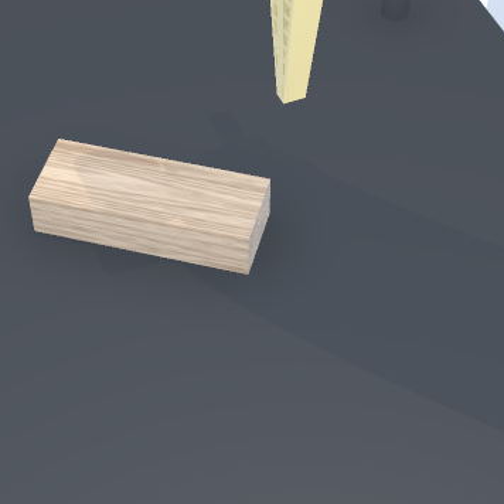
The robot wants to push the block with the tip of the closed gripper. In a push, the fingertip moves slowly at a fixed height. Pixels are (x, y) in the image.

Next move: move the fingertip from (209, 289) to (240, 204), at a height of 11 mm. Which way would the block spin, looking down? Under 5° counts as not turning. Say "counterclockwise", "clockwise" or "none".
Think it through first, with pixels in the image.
In the image, it goes mostly up.
The center of mass is at (151, 205).
The push's line passes right of the center of mass.
Pushing up, right of the center of mass, turns it counterclockwise.
Answer: counterclockwise
